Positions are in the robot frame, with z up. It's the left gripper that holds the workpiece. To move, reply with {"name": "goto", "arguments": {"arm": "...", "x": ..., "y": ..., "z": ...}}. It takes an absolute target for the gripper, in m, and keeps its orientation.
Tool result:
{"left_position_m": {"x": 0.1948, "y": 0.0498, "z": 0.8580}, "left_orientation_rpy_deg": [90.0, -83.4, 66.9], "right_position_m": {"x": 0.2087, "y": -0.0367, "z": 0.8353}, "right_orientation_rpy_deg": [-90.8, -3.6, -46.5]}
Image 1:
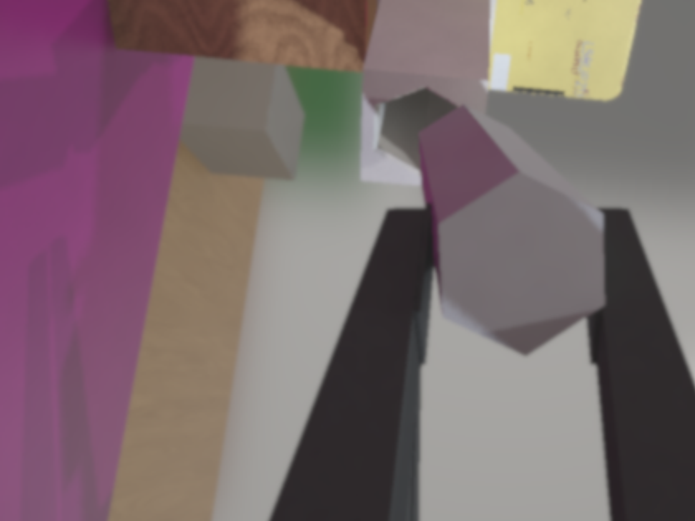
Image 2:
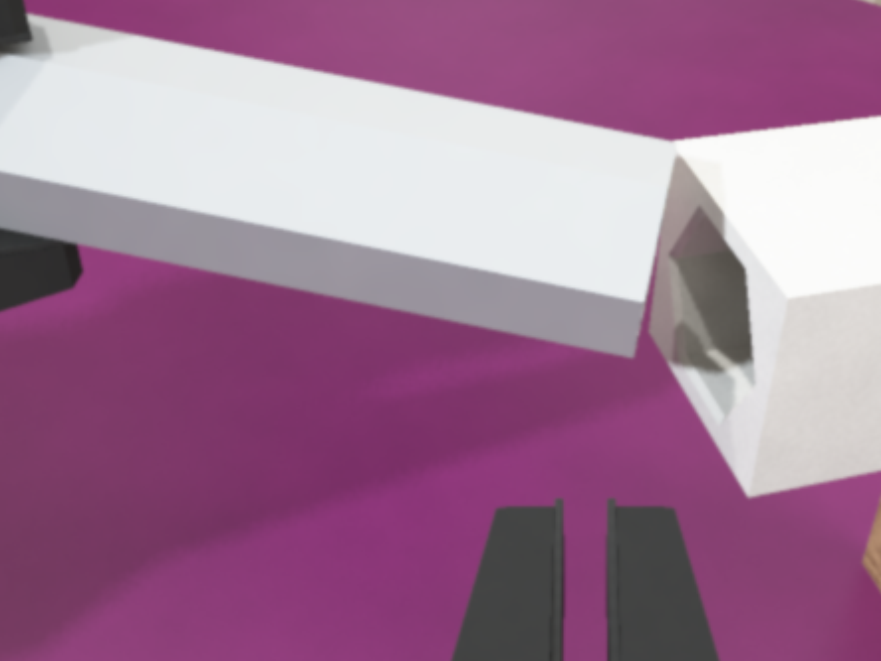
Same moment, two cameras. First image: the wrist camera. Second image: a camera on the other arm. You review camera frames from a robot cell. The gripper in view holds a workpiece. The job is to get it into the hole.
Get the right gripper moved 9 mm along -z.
{"name": "goto", "arguments": {"arm": "right", "x": 0.2087, "y": -0.0367, "z": 0.8263}}
